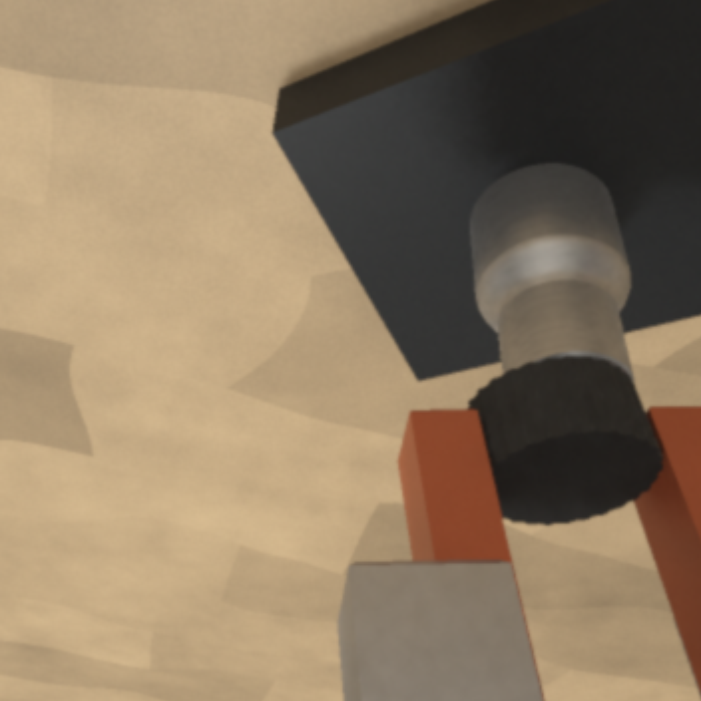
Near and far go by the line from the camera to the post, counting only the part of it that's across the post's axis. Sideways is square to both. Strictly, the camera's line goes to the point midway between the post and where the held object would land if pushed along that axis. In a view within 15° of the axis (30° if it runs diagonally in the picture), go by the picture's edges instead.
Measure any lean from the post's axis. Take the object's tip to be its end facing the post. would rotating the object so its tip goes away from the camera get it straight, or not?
yes

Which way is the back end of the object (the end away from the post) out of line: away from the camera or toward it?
Away from the camera

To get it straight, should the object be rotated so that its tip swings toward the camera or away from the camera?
Away from the camera

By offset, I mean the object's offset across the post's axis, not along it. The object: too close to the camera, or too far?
Too close

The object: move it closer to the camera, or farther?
Farther

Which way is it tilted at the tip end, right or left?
left

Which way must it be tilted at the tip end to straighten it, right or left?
right

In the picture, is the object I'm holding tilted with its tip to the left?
Yes

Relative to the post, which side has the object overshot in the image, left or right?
Left
